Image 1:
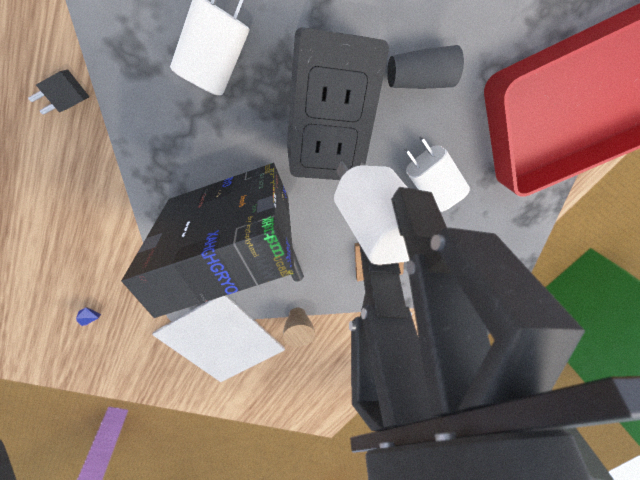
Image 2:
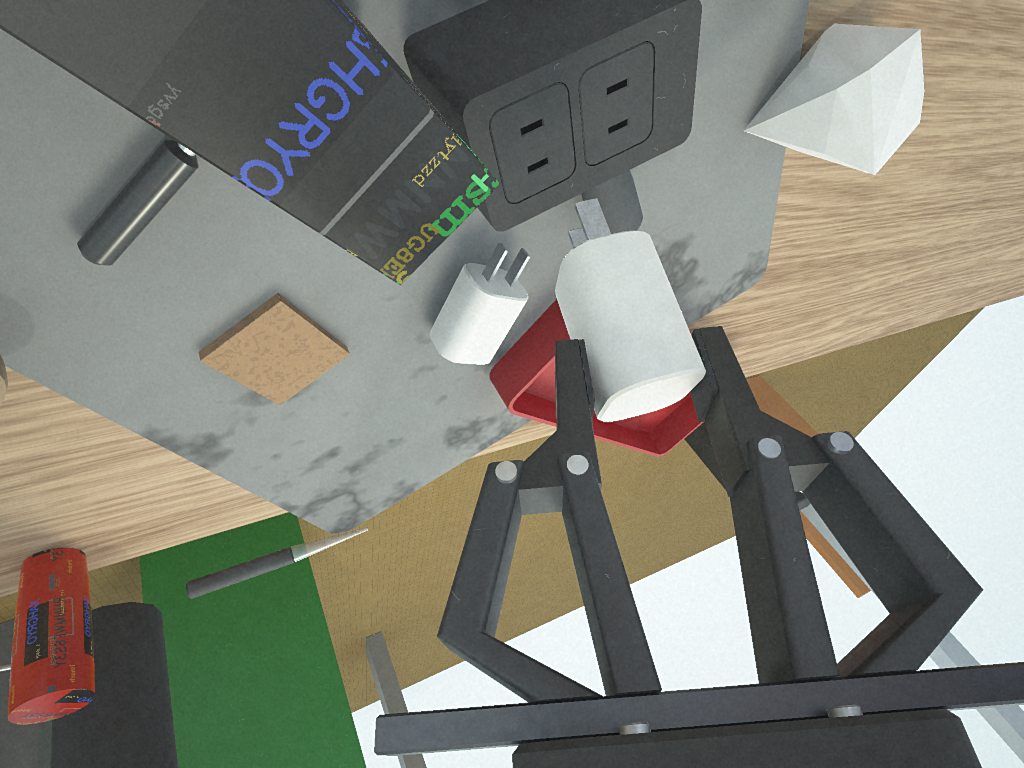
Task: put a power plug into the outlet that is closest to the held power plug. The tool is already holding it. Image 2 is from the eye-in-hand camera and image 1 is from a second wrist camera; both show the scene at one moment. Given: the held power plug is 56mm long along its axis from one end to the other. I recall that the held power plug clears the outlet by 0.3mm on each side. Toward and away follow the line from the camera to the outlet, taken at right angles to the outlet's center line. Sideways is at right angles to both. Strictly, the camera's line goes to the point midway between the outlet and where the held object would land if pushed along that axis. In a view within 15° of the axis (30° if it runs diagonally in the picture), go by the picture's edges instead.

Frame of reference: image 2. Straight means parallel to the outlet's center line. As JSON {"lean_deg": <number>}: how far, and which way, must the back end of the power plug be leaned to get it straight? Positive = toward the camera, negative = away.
{"lean_deg": 8}
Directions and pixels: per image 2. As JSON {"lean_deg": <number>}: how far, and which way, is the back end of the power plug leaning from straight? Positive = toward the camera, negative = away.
{"lean_deg": -8}
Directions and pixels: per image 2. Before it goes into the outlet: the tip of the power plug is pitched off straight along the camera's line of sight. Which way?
Toward the lens
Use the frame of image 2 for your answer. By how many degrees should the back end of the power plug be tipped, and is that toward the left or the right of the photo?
19°, toward the right.
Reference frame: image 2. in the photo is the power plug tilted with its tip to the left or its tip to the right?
right
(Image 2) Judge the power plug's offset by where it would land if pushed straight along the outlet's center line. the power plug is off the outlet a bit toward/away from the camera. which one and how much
away, 6.2 mm
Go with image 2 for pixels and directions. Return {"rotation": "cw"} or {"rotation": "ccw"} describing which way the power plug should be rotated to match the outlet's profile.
{"rotation": "ccw"}
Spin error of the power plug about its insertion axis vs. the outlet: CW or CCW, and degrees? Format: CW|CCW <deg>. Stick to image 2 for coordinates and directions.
CW 7
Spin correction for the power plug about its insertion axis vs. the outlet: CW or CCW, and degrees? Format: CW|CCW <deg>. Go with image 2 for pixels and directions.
CCW 7
